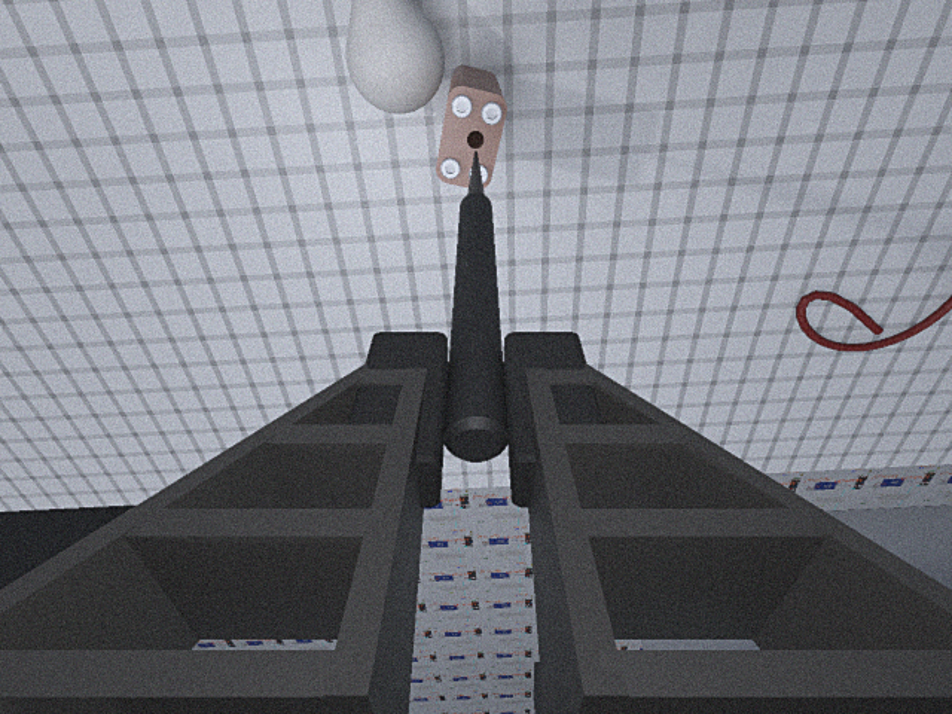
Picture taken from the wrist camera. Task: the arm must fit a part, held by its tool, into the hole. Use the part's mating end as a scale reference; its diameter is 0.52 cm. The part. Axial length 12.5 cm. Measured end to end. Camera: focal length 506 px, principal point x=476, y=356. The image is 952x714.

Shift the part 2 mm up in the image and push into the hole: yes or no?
Yes. It's already straight, so go ahead.
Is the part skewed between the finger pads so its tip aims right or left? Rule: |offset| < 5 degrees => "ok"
ok
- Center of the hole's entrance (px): x=475, y=139
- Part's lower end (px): x=475, y=152
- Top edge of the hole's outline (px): x=475, y=130
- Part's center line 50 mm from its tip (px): x=475, y=211
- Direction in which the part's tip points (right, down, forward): [0.00, -0.60, 0.80]
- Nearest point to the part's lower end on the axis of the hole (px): x=475, y=144
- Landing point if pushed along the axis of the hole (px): x=475, y=147
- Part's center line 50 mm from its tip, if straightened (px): x=479, y=204
